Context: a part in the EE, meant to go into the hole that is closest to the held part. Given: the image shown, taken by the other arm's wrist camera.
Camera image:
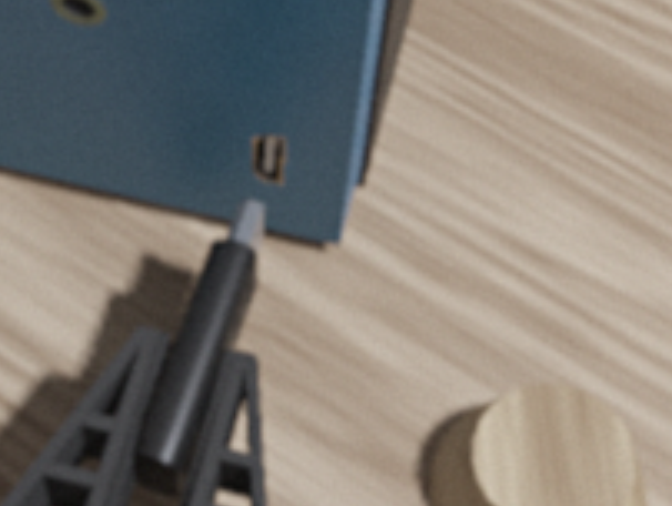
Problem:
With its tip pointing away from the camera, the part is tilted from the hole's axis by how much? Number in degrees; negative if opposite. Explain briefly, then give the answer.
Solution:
If it were straight, the part would be seen about 61° from end-on
It's seen about 62° from end-on
Its back end leans 62 - 61 = 1° away from the camera, so its tip points towards the camera
Final answer: -1
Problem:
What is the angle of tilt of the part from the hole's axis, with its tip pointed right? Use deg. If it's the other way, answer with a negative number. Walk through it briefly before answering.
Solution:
Tip at [251, 220]
50 mm back along its center line: [156, 475]
If it were straight, that would be at [173, 480]
The difference has a component of 17.5 px left
At about 6.2 px/mm, that's 17.5 / 6.2 = 2.8 mm
Its back end leans asin(2.8 / 50) = 3° that way, so its tip points right
Final answer: 3
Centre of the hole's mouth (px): [268, 158]
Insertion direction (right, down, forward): [0.26, -0.86, 0.45]
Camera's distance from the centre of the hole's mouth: 31.2 cm
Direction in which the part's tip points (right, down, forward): [0.32, -0.84, 0.44]
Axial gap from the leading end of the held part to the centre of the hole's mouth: 11.9 mm
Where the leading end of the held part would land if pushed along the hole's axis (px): [268, 163]
